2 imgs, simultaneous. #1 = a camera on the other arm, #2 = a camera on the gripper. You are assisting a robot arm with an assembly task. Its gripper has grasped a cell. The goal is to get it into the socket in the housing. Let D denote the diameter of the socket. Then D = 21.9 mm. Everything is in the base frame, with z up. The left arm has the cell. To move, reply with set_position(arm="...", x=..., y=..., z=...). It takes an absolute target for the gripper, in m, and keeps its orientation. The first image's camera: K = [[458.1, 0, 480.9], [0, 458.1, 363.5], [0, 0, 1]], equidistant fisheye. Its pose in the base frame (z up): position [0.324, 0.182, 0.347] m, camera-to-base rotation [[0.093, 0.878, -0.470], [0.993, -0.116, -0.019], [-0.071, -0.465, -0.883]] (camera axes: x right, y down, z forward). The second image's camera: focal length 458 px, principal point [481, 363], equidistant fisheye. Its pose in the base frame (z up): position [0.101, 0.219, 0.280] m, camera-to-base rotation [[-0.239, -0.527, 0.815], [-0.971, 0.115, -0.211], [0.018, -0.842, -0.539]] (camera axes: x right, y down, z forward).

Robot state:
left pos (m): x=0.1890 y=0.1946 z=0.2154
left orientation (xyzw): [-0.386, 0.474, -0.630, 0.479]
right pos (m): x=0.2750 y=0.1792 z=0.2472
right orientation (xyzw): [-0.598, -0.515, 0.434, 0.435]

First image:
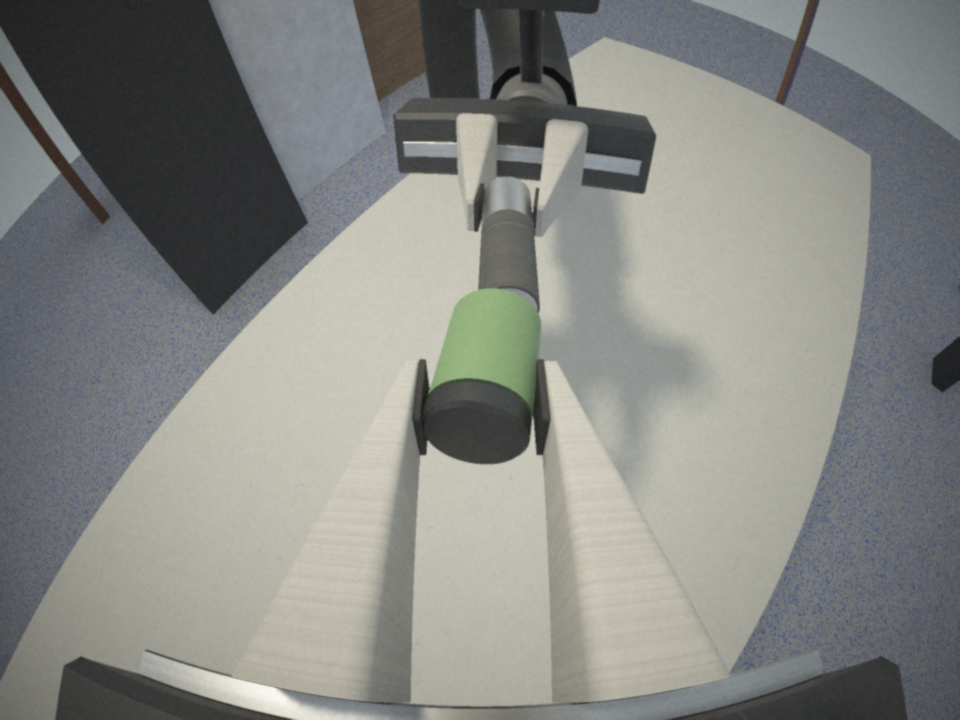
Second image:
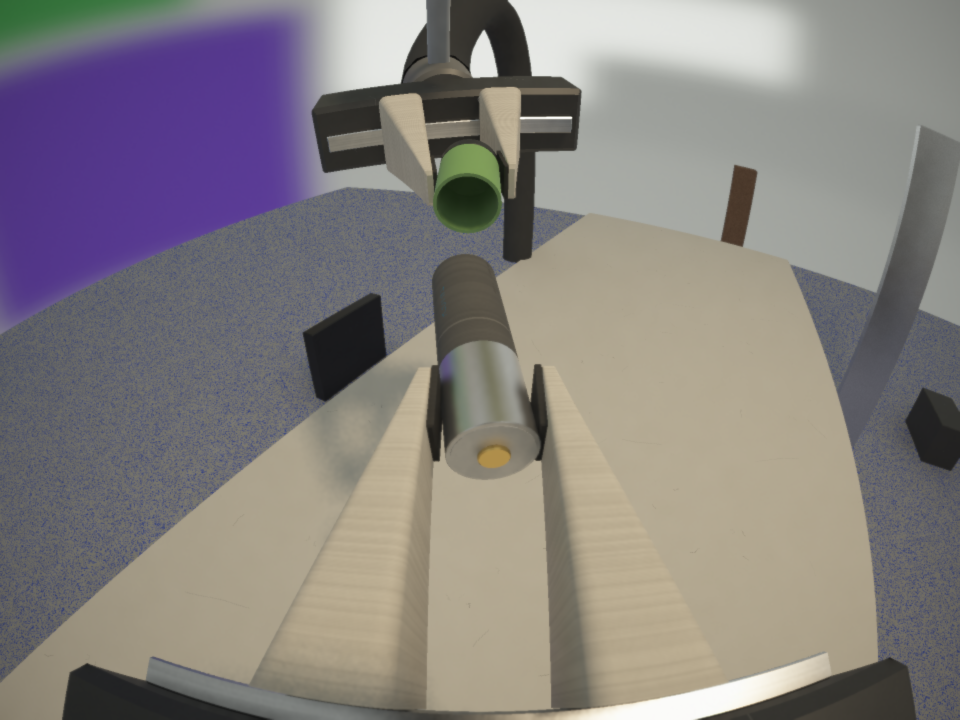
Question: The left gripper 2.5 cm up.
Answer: set_position(arm="left", x=0.1890, y=0.1946, z=0.2404)

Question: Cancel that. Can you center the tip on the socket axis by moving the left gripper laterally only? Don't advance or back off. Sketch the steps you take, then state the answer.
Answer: Now at x=0.1890 y=0.1946 z=0.2154
Move by x=-0.0041 y=0.0003 z=0.0153
x: 0.1890 - 0.0041 = 0.1849
y: 0.1946 + 0.0003 = 0.1949
z: 0.2154 + 0.0153 = 0.2307
Answer: set_position(arm="left", x=0.1849, y=0.1949, z=0.2307)
